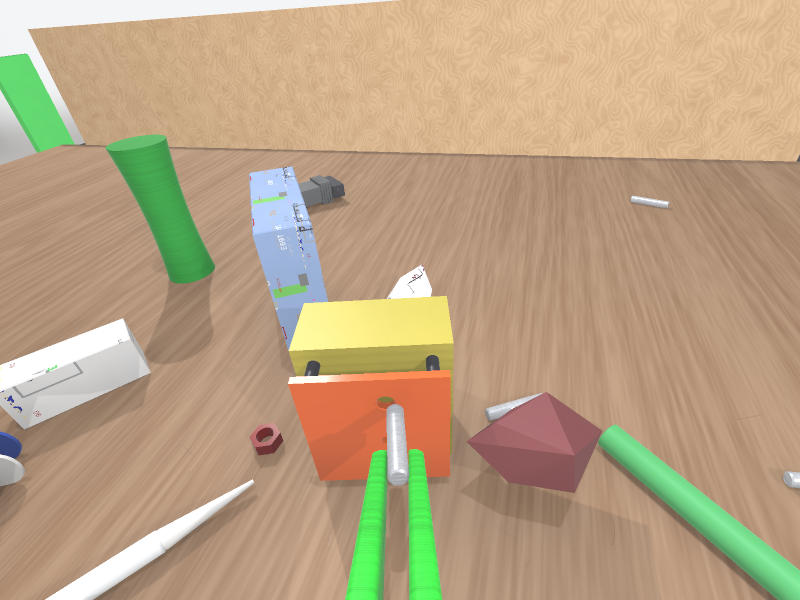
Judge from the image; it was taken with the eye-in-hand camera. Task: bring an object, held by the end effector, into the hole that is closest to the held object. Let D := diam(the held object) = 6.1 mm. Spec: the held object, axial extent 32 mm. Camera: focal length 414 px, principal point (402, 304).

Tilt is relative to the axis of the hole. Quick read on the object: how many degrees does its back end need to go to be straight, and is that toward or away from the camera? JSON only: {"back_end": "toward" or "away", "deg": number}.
{"back_end": "away", "deg": 15}
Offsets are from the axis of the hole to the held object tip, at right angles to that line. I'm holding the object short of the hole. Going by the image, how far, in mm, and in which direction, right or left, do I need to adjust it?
3 mm, left
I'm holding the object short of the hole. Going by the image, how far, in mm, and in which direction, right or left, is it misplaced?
3 mm, right
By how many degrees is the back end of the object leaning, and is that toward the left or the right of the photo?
2°, toward the right.
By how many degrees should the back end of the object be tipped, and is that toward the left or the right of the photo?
2°, toward the left.
